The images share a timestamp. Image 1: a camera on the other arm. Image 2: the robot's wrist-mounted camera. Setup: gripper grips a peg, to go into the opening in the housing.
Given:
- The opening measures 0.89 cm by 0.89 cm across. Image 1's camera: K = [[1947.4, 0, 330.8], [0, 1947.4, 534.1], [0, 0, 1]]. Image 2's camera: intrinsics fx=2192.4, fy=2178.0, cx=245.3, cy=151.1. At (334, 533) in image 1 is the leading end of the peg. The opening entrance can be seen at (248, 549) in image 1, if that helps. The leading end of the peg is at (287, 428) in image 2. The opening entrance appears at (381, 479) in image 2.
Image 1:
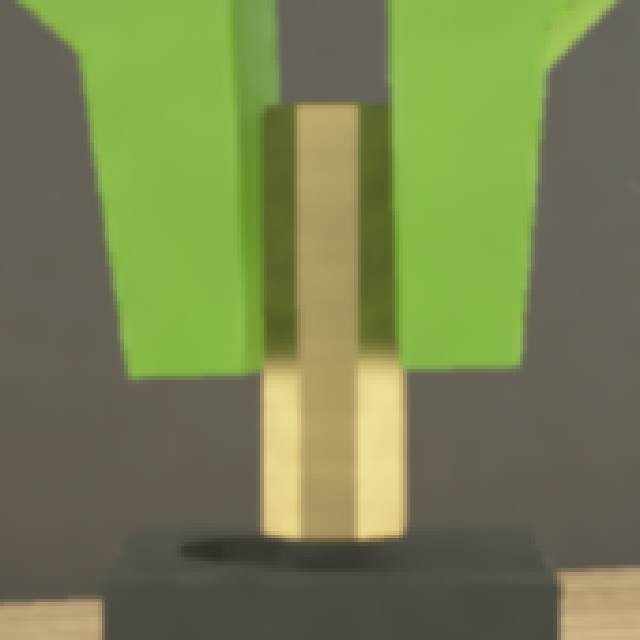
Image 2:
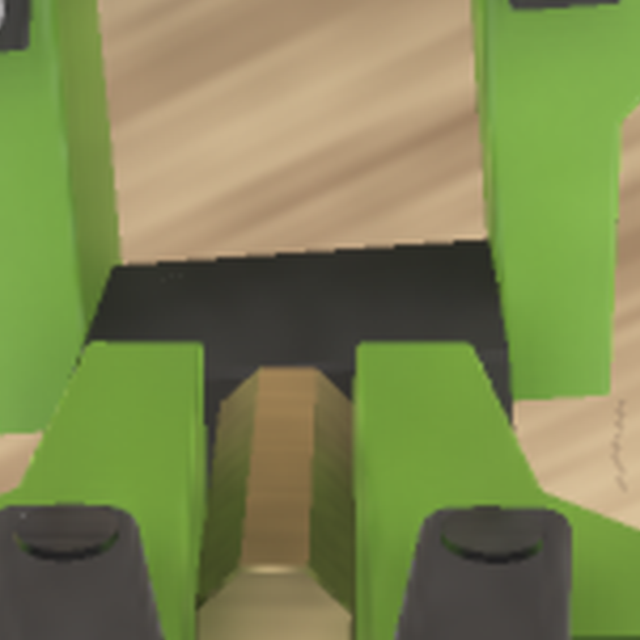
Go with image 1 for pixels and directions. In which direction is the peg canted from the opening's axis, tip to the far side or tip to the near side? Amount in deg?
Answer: Near side, 3 deg

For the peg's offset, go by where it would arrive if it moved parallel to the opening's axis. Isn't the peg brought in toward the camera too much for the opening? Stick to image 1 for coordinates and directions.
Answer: Yes

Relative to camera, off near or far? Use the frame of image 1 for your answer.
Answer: Near

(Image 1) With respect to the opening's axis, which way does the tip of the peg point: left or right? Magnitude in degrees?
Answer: 0 deg

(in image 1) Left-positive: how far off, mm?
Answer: -5 mm

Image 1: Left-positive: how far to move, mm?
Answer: 5 mm
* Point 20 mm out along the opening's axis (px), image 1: (246, 236)
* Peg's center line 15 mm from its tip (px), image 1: (334, 290)
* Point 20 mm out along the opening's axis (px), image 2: (383, 624)
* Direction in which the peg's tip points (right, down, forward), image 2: [0.05, -0.31, 0.95]
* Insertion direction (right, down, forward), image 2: [0.05, -0.26, 0.97]
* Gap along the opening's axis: 2 mm
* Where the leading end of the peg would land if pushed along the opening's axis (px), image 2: (289, 417)
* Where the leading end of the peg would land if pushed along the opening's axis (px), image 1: (334, 563)
